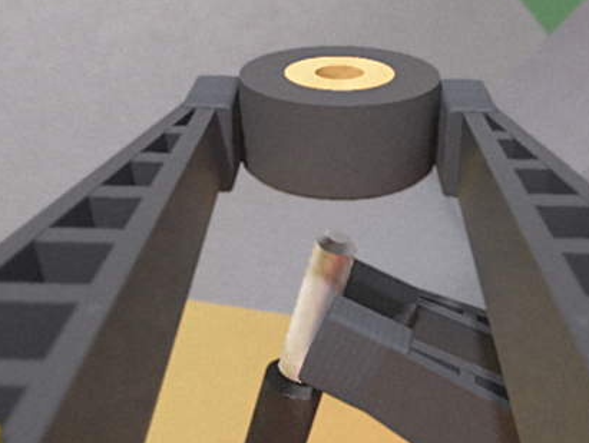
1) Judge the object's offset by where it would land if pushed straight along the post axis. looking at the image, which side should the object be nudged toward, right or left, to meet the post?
right

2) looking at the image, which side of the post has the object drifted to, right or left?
left

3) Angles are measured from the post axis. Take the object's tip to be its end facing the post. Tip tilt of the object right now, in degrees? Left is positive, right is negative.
-14°

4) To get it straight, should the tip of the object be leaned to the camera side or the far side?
Lean it 3° to the camera side.
